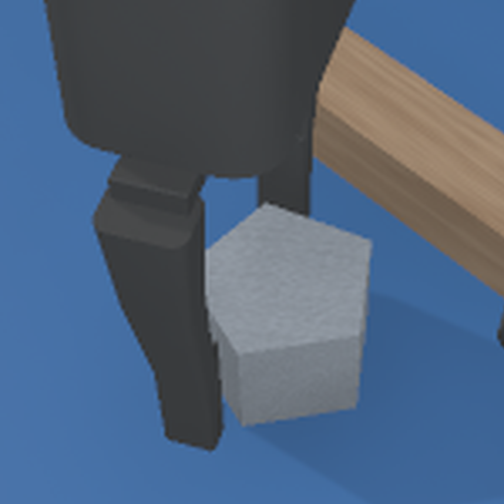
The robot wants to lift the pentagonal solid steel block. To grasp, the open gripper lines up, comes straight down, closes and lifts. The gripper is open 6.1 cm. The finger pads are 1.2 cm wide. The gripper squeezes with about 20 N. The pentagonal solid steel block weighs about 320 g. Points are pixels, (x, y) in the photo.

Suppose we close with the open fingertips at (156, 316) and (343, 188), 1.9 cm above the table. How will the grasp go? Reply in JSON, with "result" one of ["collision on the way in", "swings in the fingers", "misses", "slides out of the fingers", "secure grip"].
{"result": "secure grip"}
